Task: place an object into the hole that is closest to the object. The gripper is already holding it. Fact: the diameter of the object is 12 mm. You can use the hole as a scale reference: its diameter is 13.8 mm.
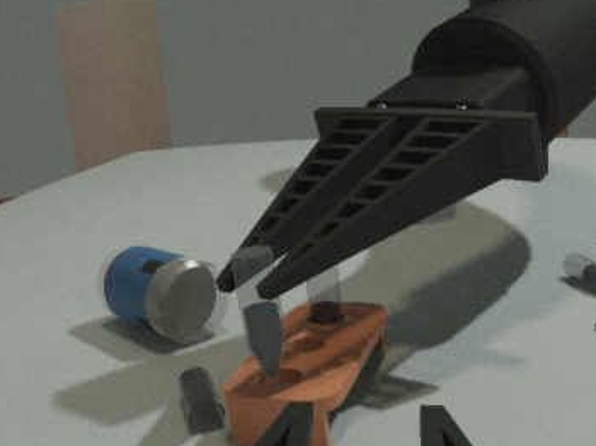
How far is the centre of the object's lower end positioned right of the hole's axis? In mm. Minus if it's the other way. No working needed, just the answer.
-2
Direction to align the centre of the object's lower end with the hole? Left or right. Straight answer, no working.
right
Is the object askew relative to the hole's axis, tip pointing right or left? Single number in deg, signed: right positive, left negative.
+3
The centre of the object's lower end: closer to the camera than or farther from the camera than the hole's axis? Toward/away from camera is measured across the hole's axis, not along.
closer
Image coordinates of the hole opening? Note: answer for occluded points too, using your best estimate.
(280,377)
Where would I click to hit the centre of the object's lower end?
(273,377)
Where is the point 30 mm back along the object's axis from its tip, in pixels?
(256,284)
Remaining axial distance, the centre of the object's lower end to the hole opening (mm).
3 mm
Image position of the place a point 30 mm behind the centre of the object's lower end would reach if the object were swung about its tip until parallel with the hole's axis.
(261,283)
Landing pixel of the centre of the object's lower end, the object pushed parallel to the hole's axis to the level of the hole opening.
(274,388)
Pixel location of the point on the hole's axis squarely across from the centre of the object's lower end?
(279,367)
